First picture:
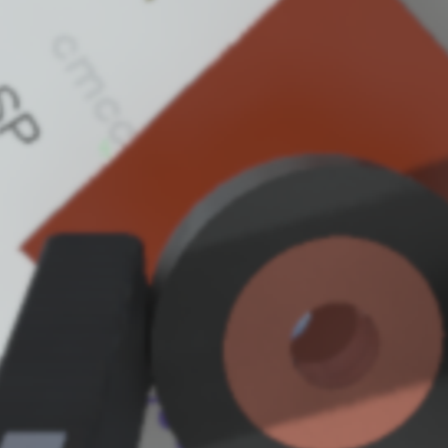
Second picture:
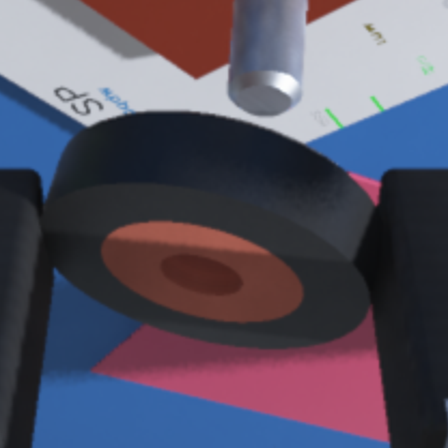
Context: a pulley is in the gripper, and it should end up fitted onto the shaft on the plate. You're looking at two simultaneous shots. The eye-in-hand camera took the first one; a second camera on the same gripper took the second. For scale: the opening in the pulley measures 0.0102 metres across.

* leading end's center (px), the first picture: x=315, y=322
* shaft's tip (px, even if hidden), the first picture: x=273, y=310
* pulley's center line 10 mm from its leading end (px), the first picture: x=335, y=346
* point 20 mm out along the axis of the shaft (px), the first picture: x=278, y=357
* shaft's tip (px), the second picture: x=264, y=101
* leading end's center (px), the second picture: x=220, y=203
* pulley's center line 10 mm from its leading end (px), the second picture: x=201, y=274
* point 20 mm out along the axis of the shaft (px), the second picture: x=255, y=240
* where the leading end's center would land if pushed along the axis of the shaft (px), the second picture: x=227, y=109
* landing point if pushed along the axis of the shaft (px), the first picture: x=308, y=292

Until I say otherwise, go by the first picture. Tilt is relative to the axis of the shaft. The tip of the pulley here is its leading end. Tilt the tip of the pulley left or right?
Right

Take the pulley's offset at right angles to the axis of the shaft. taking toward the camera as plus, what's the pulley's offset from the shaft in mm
+1.6 mm

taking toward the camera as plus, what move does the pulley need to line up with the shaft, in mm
-1.6 mm

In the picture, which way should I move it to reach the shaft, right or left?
left

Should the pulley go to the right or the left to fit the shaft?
It should go to the left.
